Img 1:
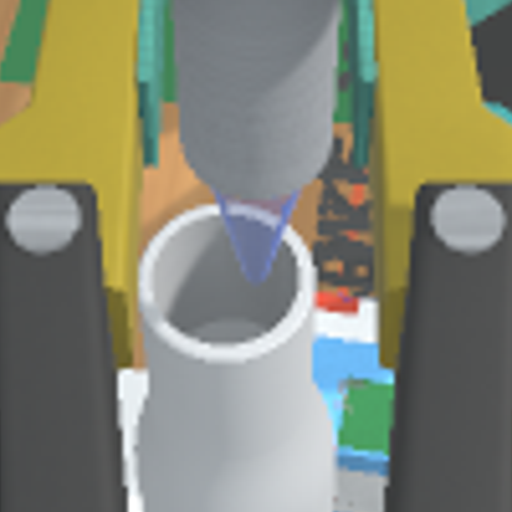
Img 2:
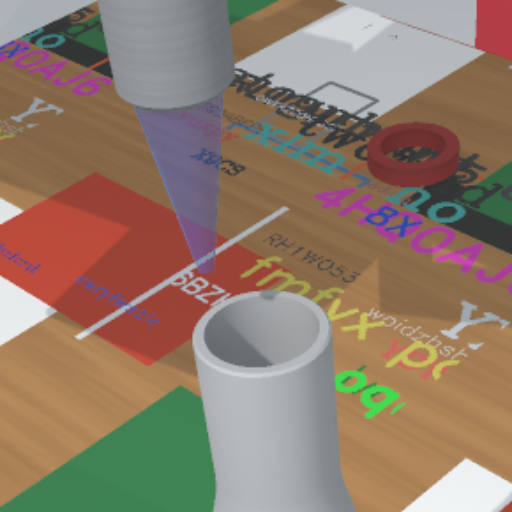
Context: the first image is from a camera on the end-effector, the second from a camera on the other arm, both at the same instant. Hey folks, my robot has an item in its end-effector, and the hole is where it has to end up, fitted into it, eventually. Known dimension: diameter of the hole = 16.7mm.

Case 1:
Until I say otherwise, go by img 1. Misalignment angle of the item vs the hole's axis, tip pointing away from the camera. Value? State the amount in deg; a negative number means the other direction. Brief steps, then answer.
Tip at (256, 274)
30 mm back along its center line: (256, 112)
If it were straight, that would be at (251, 112)
The difference has a component of 0.0 px further from the camera
At about 8.94 px/mm, that's 0.0 / 8.94 = 0.0 mm
Its top leans asin(0.0 / 30) = 0° that way
Final answer: 0

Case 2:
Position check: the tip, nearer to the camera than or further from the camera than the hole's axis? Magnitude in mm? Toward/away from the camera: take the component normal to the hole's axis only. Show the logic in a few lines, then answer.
Img 1: tip at (256, 274), hole at (225, 277)
Img 2: tip at (206, 268), hole at (261, 330)
Let g be the gap along the axis, d the offset away from img 1's camera, and s the offset to the right in img 1
s ≈ 3.3 mm
In img 1 it looks 0.1 mm out along the axis: 0.49 g + 0.87 d - 0.01 s = 0.1
In img 2 it looks 8.9 mm out along the axis: 0.81 g - 0.36 d - 0.47 s = 8.9
Solving: g = 10.4 mm, d = -5.7 mm
Final answer: 5.7 mm nearer

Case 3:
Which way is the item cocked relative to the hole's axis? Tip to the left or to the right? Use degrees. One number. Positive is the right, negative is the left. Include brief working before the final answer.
Tip at (256, 274)
30 mm back along its center line: (256, 112)
If it were straight, that would be at (251, 112)
The difference has a component of 4.8 px to the right
At about 10.81 px/mm, that's 4.8 / 10.81 = 0.4 mm
Its top leans asin(0.4 / 30) = 1° that way, so its tip points to the left
Final answer: -1
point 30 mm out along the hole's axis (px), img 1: (217, 127)
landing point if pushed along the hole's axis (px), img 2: (215, 331)
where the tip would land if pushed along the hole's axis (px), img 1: (257, 322)
